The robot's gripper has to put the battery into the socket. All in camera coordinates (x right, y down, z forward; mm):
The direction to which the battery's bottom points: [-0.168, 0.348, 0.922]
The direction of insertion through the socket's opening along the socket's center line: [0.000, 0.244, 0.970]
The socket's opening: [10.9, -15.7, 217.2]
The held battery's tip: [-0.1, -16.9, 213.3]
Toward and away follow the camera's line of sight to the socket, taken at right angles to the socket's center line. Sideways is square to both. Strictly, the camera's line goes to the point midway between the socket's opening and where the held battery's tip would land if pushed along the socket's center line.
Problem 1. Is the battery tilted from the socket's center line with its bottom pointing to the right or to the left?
Left

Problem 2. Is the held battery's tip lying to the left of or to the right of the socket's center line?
Left

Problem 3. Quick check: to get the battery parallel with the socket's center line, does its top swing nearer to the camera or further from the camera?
Nearer
